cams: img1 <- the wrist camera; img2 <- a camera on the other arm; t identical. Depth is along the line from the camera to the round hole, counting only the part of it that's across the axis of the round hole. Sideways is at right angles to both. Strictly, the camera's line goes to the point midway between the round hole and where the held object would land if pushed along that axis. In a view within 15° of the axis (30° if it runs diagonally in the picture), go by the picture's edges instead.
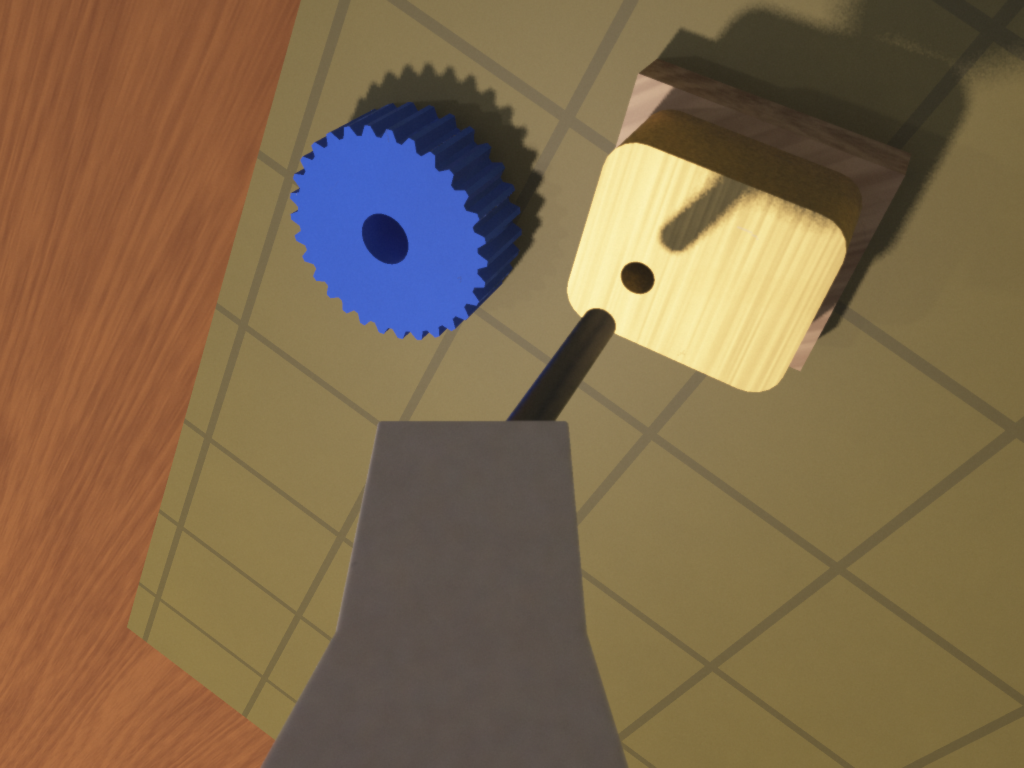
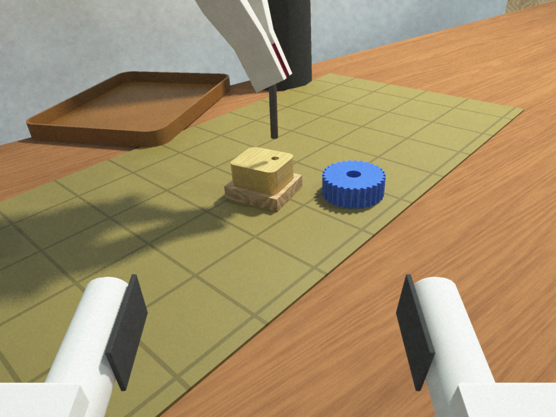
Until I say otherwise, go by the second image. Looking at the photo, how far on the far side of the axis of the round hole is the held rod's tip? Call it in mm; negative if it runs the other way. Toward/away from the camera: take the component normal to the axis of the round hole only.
-0.2
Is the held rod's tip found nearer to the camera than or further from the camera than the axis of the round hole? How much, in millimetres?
0.2 mm nearer
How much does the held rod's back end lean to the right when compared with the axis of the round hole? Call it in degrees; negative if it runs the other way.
1
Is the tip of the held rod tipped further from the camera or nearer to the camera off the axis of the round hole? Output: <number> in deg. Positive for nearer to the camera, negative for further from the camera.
3
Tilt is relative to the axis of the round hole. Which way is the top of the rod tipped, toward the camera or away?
away
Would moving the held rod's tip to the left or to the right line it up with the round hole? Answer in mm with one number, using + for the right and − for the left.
-0.5
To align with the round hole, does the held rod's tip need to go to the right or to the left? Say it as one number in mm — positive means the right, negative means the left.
-0.5
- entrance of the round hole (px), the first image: (637, 278)
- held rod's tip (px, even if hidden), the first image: (600, 321)
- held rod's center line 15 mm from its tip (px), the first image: (562, 376)
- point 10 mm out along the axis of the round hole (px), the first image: (616, 305)
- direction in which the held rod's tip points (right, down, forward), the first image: [0.42, -0.56, 0.72]
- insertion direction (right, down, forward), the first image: [0.42, -0.51, 0.75]
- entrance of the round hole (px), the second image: (275, 158)
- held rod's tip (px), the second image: (274, 138)
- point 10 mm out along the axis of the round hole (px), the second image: (274, 145)
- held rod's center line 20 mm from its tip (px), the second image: (273, 110)
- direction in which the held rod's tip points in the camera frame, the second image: [0.03, 0.87, 0.49]
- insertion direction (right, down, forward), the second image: [0.05, 0.84, 0.53]
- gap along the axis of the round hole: 15.7 mm
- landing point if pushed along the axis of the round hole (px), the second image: (275, 158)
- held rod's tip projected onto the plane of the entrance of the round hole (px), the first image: (634, 277)
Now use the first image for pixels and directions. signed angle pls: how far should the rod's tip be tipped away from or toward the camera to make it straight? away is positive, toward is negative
+3°
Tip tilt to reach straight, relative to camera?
3° away from the camera.
